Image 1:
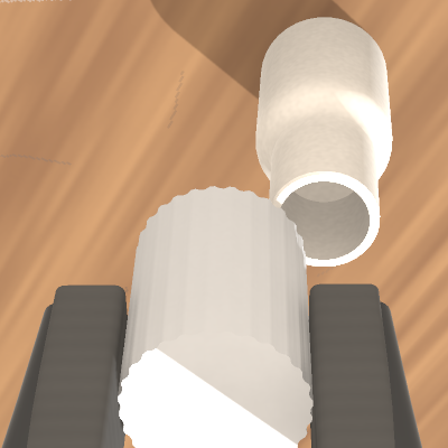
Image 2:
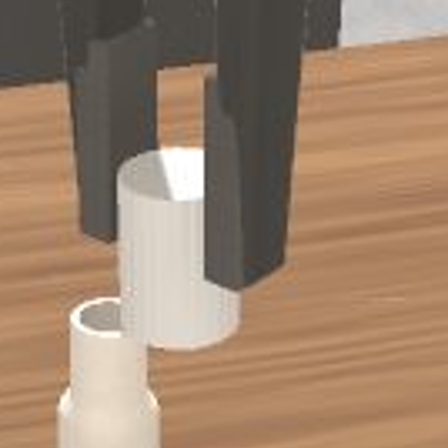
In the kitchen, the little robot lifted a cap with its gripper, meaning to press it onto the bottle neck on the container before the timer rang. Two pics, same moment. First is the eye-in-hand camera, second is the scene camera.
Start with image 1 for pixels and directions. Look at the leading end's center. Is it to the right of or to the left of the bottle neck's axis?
Left
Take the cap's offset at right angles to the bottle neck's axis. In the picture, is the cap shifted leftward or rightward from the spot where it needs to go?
It's shifted leftward.
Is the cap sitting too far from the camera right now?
Yes
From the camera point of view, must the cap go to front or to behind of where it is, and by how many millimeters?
To front, 5 mm
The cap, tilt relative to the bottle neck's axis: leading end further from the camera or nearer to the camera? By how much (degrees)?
0 degrees
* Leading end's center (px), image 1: (221, 259)
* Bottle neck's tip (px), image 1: (323, 221)
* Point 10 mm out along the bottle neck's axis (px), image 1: (323, 269)
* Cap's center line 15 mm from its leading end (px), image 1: (218, 336)
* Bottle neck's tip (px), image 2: (109, 317)
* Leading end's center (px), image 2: (179, 321)
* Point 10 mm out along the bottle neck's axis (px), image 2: (110, 265)
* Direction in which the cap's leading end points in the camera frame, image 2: [0.02, 0.85, 0.53]
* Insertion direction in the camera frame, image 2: [-0.01, 0.83, 0.55]
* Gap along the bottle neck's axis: 2 mm
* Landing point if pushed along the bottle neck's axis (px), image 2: (179, 331)
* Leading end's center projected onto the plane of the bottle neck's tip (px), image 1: (222, 249)
